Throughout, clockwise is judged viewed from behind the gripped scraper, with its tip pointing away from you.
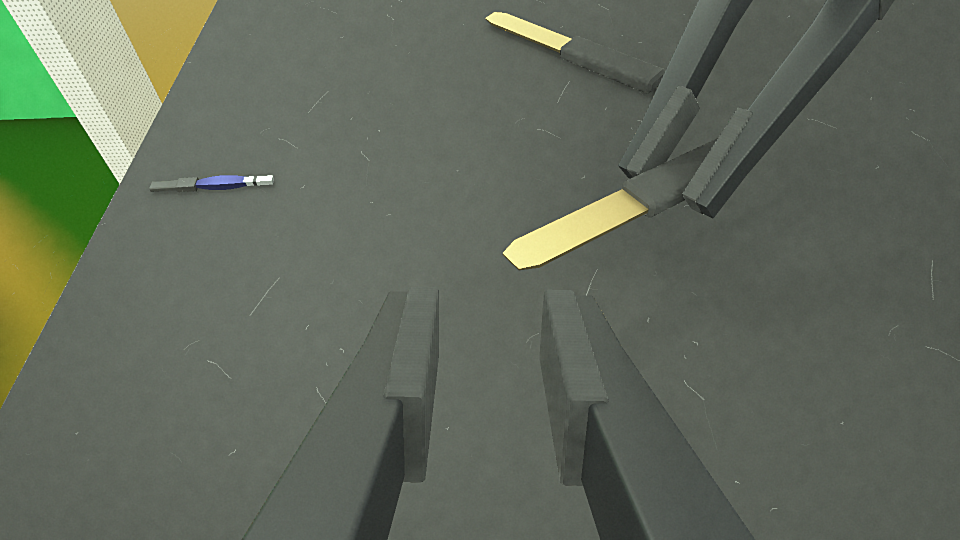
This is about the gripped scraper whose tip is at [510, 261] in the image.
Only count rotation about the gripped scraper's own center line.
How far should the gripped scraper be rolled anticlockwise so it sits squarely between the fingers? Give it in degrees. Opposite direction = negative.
-6
